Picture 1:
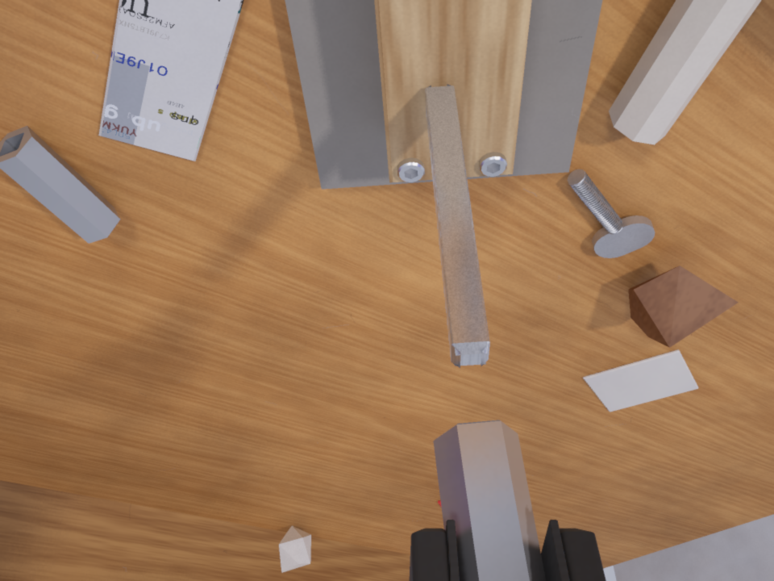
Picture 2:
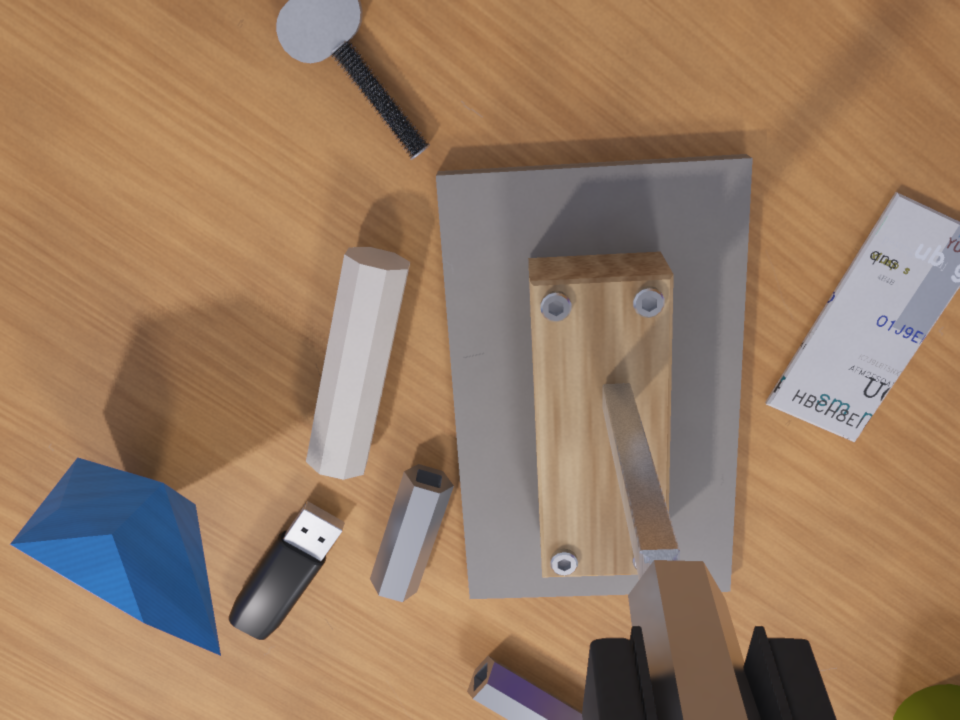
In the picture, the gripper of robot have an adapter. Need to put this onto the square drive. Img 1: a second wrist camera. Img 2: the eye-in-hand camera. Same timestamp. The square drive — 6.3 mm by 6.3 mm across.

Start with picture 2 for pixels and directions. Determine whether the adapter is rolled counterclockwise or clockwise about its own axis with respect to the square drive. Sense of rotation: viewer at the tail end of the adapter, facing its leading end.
counterclockwise

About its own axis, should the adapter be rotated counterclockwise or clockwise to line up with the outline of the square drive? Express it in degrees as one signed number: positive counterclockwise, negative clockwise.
-28

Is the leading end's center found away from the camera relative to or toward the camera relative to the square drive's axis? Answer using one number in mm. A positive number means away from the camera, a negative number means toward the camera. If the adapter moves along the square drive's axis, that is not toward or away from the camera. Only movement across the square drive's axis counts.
-4

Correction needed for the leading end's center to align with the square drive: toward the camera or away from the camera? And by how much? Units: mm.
4 mm away

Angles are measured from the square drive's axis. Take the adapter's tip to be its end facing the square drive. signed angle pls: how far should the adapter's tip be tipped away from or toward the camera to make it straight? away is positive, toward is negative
-4°

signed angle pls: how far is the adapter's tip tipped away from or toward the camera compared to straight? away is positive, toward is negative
+4°
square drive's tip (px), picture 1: (471, 359)
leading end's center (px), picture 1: (475, 435)
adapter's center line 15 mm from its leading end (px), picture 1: (490, 530)
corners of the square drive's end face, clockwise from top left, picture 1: (455, 352), (487, 350), (485, 366), (455, 368)
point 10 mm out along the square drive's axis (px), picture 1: (477, 414)
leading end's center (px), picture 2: (676, 595)
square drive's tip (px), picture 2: (660, 572)
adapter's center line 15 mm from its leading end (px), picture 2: (690, 663)
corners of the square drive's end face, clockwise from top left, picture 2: (644, 558), (677, 557), (677, 585), (644, 586)
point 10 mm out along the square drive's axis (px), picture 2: (671, 612)
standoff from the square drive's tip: 12 mm
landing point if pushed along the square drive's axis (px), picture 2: (663, 549)
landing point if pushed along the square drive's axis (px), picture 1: (468, 372)
